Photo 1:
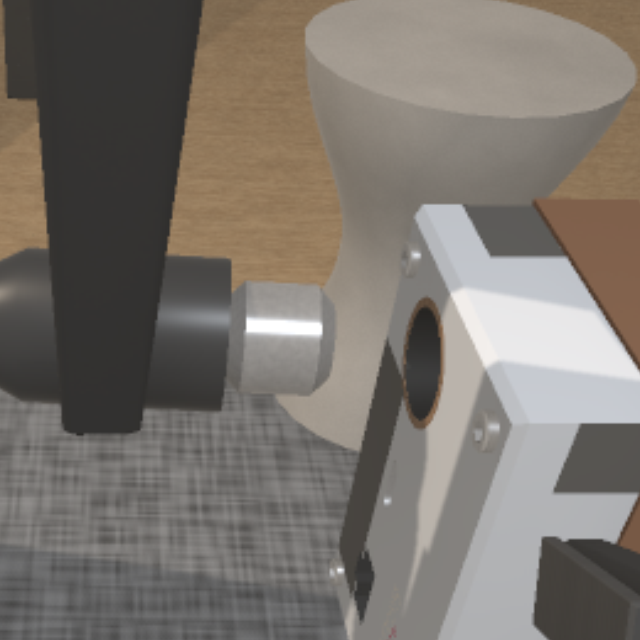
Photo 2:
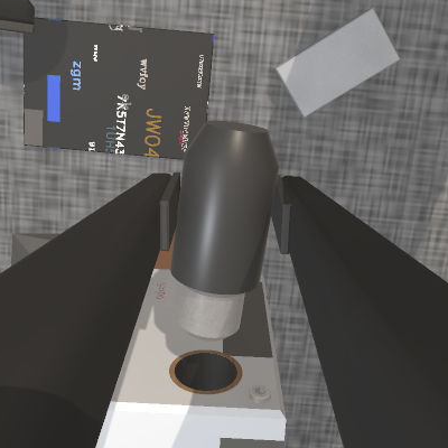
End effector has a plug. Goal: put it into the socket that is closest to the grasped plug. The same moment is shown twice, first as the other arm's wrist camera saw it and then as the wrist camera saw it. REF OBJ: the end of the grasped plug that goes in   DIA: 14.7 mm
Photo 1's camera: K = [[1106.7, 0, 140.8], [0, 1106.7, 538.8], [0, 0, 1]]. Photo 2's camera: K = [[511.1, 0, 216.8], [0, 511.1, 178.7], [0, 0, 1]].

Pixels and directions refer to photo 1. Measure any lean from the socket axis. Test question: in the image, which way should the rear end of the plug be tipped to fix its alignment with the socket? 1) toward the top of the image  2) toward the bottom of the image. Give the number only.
2

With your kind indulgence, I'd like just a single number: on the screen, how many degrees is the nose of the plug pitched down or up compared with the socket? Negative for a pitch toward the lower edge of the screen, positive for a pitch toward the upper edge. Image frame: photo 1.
-2.7°

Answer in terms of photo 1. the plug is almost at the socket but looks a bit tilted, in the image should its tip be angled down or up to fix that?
its tip should be angled up.

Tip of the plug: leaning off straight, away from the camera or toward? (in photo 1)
Toward

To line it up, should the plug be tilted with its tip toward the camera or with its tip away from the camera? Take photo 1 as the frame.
Tilt it 4.8° with its tip away from the camera.

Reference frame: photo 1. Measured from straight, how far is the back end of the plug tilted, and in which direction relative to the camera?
4.8°, away from the camera

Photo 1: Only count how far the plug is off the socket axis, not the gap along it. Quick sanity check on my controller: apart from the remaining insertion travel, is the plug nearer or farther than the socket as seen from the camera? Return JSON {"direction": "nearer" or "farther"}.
{"direction": "nearer"}

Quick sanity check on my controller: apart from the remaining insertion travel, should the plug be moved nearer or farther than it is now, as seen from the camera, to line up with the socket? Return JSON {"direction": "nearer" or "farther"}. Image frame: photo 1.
{"direction": "farther"}

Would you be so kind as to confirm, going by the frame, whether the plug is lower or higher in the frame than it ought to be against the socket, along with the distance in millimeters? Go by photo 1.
Higher, 3 mm

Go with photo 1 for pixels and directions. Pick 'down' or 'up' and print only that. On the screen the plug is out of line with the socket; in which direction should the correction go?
down
